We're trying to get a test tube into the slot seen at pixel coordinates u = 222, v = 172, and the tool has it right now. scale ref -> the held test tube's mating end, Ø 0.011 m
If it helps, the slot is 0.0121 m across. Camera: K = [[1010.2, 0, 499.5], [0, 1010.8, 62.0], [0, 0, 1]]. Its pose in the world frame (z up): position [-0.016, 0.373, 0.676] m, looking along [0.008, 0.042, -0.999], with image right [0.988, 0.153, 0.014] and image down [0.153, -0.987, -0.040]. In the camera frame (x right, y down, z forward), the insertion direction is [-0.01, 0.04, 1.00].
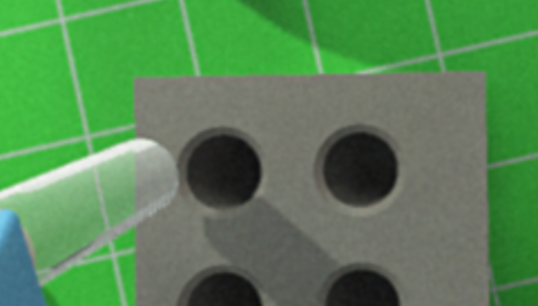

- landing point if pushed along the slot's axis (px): (168, 170)
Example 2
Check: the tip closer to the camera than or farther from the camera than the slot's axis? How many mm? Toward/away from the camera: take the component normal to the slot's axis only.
farther, 8.1 mm
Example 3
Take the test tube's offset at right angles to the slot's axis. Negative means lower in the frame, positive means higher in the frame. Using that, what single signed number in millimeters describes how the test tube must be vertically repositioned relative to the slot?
-2.3 mm
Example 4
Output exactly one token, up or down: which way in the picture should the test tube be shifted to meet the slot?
down
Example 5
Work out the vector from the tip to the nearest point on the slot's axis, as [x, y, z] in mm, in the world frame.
[8.4, 0.9, 0.0]
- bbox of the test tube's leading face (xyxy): [109, 142, 177, 209]
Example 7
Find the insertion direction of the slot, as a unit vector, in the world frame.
[0.00, 0.00, -1.00]
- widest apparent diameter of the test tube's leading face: 68 px
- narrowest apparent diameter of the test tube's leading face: 66 px
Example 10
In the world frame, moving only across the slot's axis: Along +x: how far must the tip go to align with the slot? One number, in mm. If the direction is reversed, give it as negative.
8.4
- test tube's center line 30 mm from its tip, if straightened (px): (56, 194)
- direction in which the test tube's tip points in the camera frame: [-0.01, -0.06, 1.00]
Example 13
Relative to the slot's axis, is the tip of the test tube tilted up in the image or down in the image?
up
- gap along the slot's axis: 11.6 mm
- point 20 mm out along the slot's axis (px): (184, 182)
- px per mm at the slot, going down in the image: 6.3
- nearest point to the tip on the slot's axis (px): (201, 178)
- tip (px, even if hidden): (143, 175)
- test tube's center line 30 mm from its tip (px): (56, 220)
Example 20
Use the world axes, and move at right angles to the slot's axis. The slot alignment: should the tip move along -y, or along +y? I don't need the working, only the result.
+y
